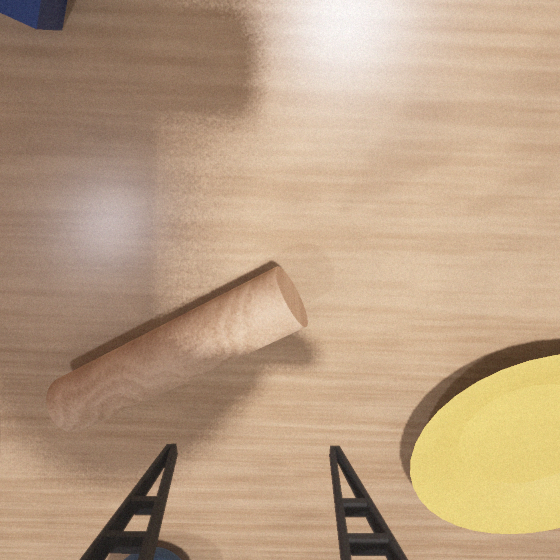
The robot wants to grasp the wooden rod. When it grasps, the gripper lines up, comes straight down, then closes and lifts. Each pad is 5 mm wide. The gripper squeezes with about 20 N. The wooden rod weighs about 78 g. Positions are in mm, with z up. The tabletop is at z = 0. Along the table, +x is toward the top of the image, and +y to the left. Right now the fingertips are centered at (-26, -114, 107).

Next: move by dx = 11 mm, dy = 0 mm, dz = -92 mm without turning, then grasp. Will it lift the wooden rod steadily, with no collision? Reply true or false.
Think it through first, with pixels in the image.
Open fingertips: (214, 279) and (312, 280)
Their height above the table: 15 mm
Way in: clear.
The fingers overlap it by 16 mm from their tips.
They meet a corner or a slope.
That's too steep for friction to hold.
Answer: false
